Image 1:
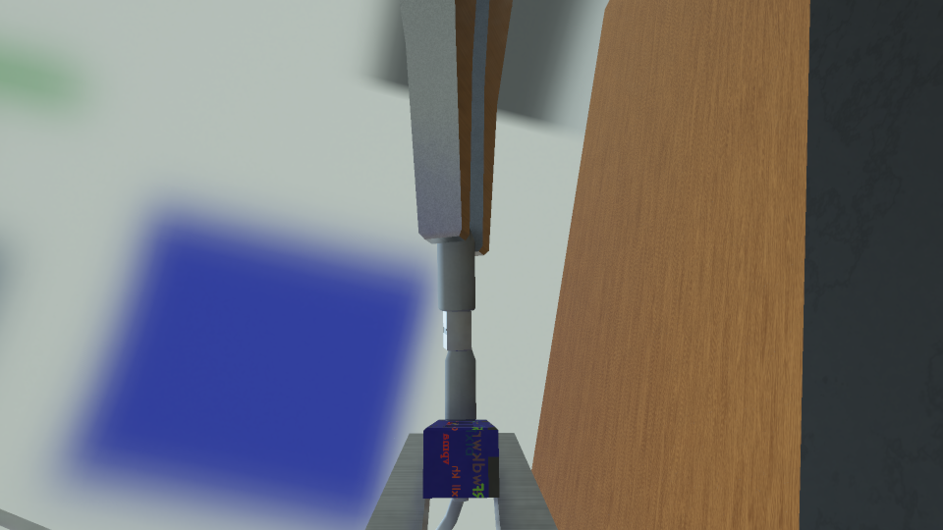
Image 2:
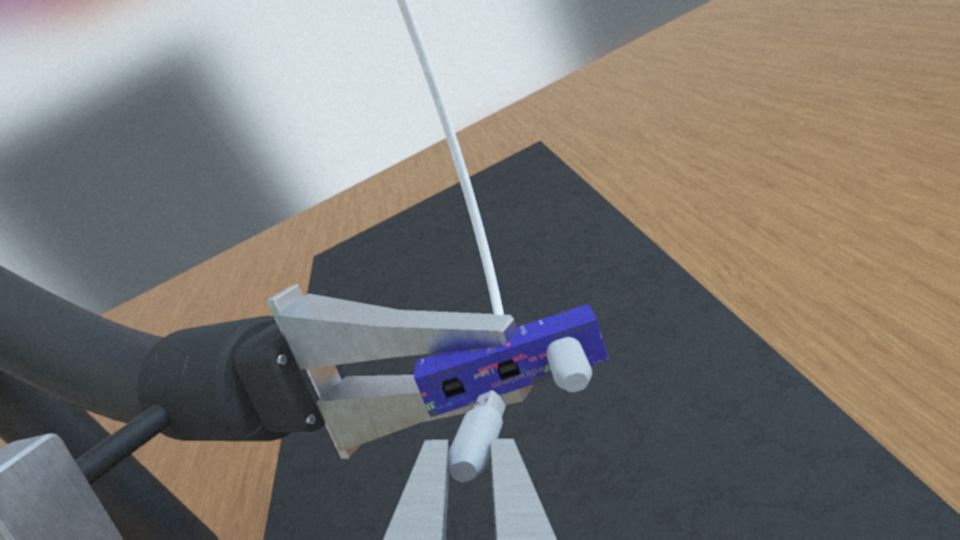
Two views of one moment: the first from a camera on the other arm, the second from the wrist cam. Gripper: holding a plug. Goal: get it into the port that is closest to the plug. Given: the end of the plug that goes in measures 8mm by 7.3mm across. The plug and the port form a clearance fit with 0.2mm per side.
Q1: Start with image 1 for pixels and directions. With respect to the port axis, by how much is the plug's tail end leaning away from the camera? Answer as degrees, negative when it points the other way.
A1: -15
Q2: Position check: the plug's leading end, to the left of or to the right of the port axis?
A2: left
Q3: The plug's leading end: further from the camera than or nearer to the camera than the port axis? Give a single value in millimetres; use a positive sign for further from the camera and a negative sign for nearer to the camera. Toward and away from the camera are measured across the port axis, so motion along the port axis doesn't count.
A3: -7.5
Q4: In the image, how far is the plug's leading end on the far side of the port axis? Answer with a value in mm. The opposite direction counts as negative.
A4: -7.5
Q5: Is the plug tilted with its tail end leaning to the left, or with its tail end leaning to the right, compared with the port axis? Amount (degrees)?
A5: left, 1 degree
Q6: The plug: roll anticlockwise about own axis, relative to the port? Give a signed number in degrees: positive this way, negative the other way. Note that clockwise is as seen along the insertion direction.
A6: 12
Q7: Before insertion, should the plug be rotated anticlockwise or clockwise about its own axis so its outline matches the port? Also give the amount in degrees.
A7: clockwise, 12 degrees
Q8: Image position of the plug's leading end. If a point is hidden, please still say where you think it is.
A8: [457, 348]
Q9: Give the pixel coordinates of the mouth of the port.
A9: [460, 423]
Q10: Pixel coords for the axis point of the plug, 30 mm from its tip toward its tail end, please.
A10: [455, 250]
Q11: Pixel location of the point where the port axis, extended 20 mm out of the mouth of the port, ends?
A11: [459, 357]
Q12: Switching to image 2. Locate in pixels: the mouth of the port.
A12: [507, 369]
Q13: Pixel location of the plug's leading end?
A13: [491, 401]
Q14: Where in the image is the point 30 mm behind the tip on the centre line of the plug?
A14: [470, 453]
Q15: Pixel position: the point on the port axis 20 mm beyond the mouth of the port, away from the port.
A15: [511, 393]
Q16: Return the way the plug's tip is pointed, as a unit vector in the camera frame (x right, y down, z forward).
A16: [0.23, -0.34, 0.91]
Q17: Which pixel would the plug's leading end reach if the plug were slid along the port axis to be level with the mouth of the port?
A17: [489, 373]
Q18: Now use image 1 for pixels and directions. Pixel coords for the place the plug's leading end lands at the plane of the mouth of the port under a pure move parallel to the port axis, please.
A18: [457, 423]
